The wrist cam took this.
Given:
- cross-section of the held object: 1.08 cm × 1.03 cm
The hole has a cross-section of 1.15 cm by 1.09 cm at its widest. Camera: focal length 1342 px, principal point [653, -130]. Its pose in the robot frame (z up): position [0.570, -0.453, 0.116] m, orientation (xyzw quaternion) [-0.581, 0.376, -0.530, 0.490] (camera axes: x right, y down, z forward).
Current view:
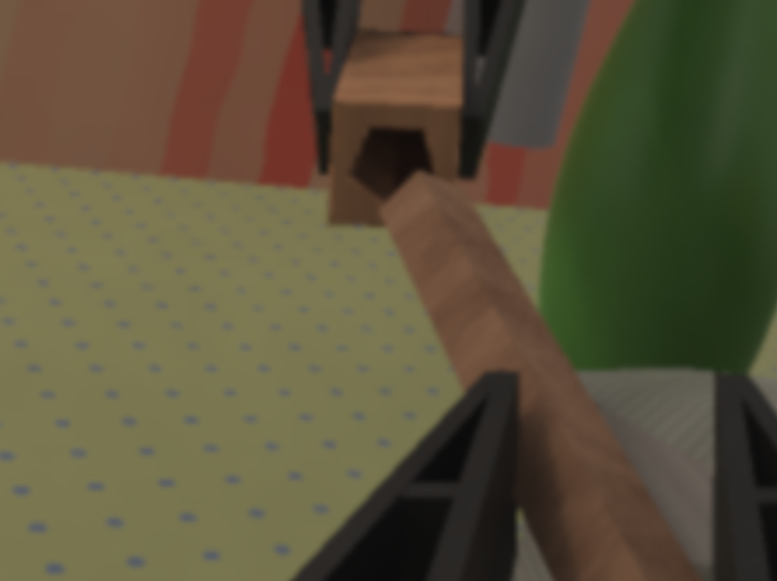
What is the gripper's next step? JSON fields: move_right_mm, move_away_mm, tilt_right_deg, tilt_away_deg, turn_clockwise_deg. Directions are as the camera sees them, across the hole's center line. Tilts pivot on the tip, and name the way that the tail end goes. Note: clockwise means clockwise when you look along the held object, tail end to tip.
{"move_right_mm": -4.1, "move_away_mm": -1.2, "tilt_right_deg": -17, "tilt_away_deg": -6, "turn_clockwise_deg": -25}

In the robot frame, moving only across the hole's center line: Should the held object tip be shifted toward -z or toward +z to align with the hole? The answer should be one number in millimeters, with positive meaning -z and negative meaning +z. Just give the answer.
-1

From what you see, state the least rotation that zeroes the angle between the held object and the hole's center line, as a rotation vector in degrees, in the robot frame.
[1, 4, -17]

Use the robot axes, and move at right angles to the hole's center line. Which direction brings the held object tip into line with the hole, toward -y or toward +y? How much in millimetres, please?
+y, 4 mm
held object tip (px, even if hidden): [421, 208]
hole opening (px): [394, 165]
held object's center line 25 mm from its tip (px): [477, 314]
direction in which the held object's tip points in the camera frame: [-0.40, -0.24, 0.89]
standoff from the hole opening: 12 mm
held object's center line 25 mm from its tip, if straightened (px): [413, 292]
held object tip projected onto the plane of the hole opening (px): [424, 176]
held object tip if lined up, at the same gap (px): [389, 196]
